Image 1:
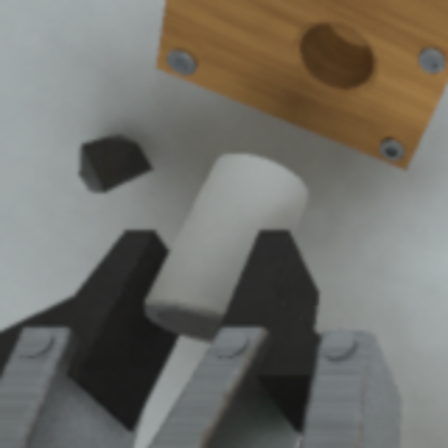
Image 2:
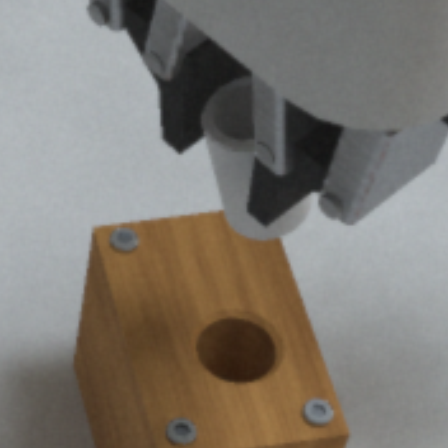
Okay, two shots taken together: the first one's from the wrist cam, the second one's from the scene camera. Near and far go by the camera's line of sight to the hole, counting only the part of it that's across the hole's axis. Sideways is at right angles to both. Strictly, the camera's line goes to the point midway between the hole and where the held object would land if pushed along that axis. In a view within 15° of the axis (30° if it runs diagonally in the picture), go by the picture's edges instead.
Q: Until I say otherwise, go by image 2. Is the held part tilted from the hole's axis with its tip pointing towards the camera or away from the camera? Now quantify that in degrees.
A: away, 9°
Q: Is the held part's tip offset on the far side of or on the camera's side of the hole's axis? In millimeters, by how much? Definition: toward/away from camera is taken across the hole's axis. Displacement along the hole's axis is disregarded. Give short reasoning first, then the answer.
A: Image 2: tip at [267, 203], hole at [237, 346]
Image 1: tip at [262, 182], hole at [335, 60]
Let g be the gap along the axis, d the offset away from image 2's camera, and s the offset to the right in image 2
s ≈ -1.4 mm
In image 2 it looks 28.0 mm out along the axis: 0.6 g + 0.8 d = 28.0
In image 1 it looks 26.3 mm out along the axis: 0.55 g - 0.28 d - 0.78 s = 26.3
Solving: g = 46.1 mm, d = 0.5 mm
Answer: far side, 0.5 mm
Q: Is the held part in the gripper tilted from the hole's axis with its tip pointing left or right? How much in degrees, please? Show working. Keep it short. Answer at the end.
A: Tip at [267, 203]
20 mm back along its center line: [254, 143]
If it were straight, that would be at [285, 134]
The difference has a component of 28.2 px left
At about 5.52 px/mm, that's 28.2 / 5.52 = 5.1 mm
Its tail end leans asin(5.1 / 20) = 15° that way, so its tip points right
Answer: right, 15°
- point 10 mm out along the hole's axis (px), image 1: [324, 82]
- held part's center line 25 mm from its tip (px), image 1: [208, 301]
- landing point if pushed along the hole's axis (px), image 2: [231, 341]
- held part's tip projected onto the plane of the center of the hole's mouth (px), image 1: [328, 60]
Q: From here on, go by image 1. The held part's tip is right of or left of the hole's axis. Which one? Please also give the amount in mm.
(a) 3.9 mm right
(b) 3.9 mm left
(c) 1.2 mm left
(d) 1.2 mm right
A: c
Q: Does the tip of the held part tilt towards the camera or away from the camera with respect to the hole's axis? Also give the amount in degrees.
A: towards, 17°
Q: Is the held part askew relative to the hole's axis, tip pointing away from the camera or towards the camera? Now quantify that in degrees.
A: towards, 17°
